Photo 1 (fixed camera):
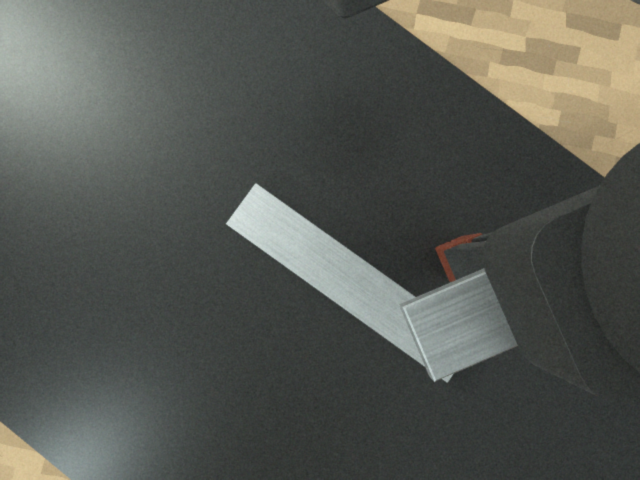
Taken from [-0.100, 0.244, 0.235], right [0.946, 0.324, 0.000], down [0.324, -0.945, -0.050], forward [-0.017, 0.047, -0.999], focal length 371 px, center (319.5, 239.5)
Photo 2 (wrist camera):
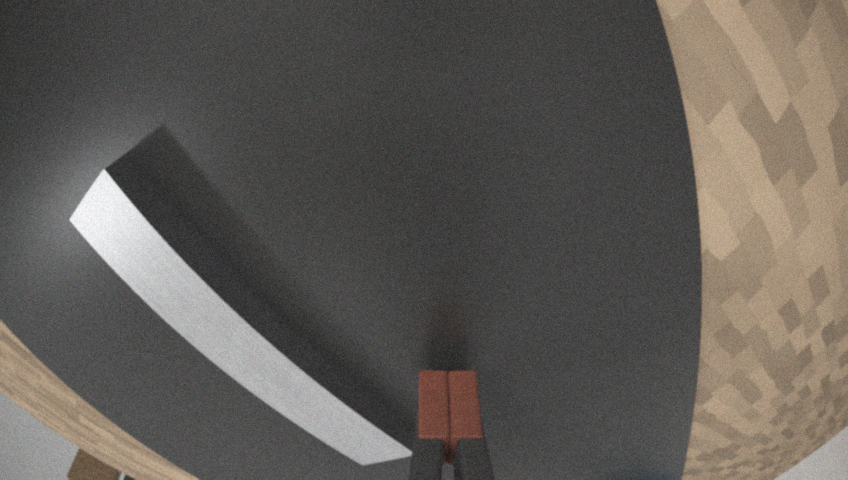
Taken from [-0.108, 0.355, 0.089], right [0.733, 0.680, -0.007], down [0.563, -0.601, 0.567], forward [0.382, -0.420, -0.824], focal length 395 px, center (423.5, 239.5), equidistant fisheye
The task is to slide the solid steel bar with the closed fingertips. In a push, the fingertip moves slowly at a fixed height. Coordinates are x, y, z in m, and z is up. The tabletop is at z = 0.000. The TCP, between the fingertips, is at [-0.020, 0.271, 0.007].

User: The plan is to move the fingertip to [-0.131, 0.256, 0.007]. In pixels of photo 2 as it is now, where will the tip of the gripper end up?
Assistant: [151, 240]

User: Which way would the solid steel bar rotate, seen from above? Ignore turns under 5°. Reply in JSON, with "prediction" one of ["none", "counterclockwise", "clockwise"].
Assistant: {"prediction": "counterclockwise"}
